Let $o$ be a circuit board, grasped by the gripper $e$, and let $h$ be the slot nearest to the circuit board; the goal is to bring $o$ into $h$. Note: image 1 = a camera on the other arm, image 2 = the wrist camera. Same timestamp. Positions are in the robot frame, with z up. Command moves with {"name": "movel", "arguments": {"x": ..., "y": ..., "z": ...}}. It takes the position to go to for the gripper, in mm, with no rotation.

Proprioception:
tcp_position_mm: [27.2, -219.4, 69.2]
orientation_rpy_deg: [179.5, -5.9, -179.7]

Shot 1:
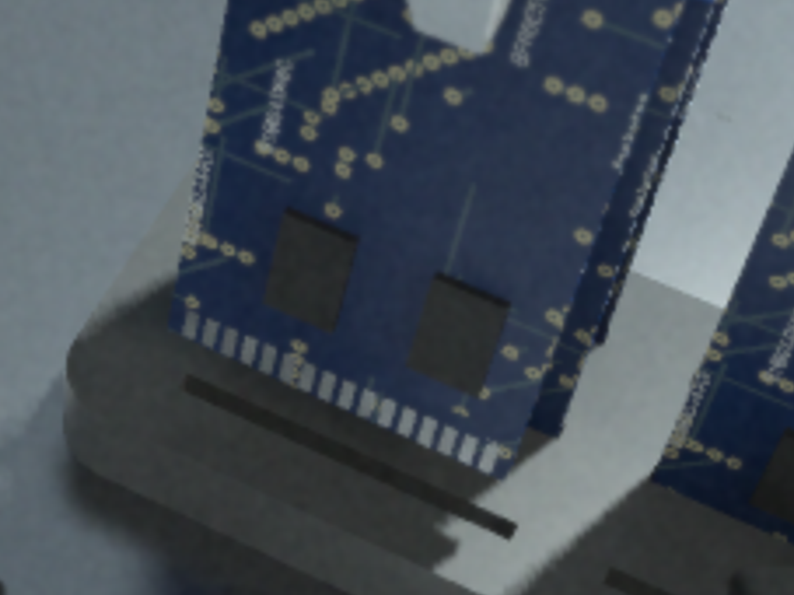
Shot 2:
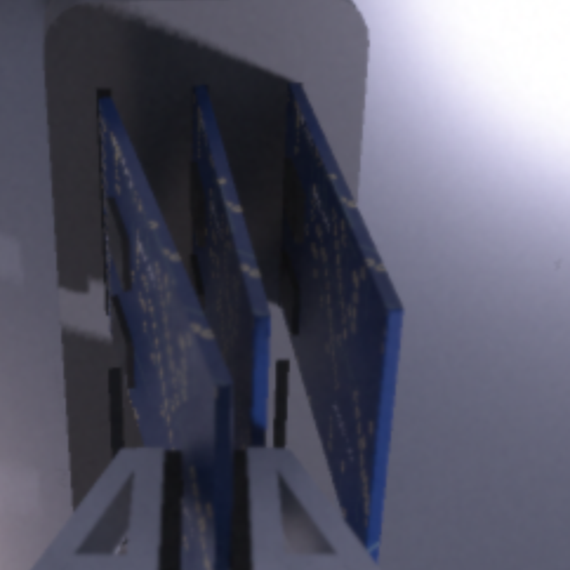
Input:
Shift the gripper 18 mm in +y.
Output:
{"name": "movel", "arguments": {"x": 27.2, "y": -201.4, "z": 69.2}}
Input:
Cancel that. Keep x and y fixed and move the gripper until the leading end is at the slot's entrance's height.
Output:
{"name": "movel", "arguments": {"x": 27.2, "y": -219.4, "z": 61.4}}
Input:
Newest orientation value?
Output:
[179.5, -5.9, -179.7]
